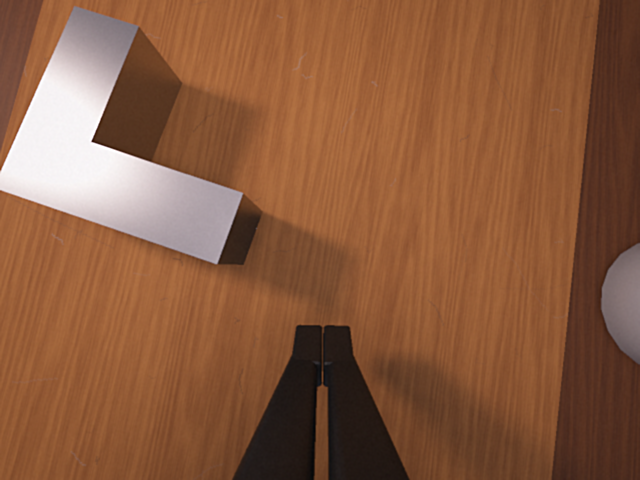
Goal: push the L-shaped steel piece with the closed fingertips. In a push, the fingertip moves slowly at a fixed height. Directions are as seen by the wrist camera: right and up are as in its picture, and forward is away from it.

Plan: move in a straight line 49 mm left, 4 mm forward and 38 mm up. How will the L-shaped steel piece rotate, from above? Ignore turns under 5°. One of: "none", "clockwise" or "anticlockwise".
none

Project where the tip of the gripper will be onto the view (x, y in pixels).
(196, 233)
